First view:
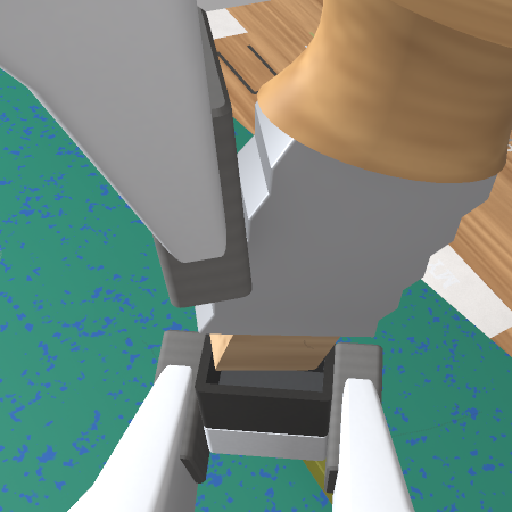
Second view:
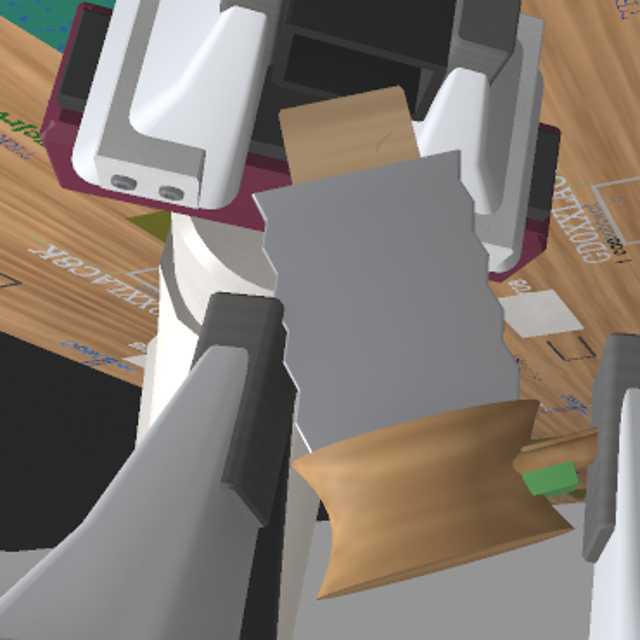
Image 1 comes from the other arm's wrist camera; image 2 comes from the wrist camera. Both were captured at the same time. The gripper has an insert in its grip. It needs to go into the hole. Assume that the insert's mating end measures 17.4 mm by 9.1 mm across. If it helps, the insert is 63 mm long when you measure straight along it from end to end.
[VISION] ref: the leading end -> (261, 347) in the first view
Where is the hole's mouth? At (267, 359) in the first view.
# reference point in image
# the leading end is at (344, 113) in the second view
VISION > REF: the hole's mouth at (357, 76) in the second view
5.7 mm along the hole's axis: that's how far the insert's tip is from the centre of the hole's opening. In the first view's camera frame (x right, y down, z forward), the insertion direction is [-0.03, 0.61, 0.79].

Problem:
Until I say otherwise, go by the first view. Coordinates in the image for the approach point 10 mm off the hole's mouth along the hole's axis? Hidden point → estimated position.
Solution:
(266, 325)

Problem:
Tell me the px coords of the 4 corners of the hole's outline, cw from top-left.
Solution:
(216, 328), (326, 336), (322, 392), (205, 383)

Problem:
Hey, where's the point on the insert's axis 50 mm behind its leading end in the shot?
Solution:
(403, 108)

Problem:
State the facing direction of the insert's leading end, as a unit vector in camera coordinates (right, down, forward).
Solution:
[-0.38, 0.56, 0.74]

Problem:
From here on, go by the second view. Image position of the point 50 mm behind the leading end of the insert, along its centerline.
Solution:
(423, 454)

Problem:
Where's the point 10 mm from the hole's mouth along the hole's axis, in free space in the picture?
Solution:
(346, 134)

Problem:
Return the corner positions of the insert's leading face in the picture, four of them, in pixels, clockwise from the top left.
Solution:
(280, 109), (399, 85), (403, 116), (291, 139)

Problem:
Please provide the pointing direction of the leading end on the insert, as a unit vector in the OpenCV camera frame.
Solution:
[-0.26, -0.90, 0.34]

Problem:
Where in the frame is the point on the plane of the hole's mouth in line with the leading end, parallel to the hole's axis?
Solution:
(350, 80)

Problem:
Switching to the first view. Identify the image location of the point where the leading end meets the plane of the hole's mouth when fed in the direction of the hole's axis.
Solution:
(262, 366)

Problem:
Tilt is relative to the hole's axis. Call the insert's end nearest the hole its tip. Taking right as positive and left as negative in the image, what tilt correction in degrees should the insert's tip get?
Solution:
19.9°

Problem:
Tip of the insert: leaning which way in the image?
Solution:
Left

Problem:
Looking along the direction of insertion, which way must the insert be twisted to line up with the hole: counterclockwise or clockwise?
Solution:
clockwise

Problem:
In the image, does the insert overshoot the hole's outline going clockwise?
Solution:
No.

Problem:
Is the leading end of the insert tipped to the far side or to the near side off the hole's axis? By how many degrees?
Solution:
far side, 2.4 deg

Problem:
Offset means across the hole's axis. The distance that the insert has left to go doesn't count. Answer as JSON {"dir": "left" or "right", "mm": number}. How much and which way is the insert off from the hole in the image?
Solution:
{"dir": "left", "mm": 1}

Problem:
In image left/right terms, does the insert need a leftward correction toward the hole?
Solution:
No

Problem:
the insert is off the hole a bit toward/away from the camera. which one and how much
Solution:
toward, 1 mm

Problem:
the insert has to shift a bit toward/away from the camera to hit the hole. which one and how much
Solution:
away, 1 mm
